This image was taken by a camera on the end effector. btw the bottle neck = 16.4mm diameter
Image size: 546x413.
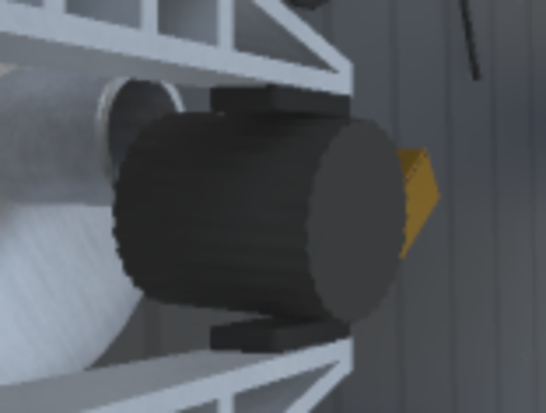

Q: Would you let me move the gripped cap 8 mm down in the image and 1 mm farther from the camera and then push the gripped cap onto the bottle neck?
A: No. That move goes the wrong way. Swing the gripped cap's back end 3.2° up in the image, pivoting on its leading end. Move the gripped cap 8 mm up in the image and 1 mm farther from the camera. Then push it straight on.
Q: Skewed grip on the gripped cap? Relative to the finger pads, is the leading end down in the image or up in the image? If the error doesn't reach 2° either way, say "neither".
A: up
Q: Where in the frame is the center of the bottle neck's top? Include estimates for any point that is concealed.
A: x=145, y=134
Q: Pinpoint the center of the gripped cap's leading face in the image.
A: x=176, y=207
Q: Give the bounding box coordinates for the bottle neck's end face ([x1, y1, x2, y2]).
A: [98, 62, 188, 205]
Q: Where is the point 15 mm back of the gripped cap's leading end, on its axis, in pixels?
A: x=291, y=216
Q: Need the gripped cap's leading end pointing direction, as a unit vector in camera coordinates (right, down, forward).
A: [-0.93, -0.06, 0.37]
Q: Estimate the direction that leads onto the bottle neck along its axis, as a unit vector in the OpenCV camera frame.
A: [-0.94, 0.00, 0.35]
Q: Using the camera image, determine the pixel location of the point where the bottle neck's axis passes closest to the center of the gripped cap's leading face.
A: x=183, y=133
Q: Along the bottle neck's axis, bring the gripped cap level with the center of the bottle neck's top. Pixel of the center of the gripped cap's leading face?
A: x=138, y=207
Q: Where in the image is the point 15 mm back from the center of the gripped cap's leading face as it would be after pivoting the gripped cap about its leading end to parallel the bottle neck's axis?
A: x=292, y=208
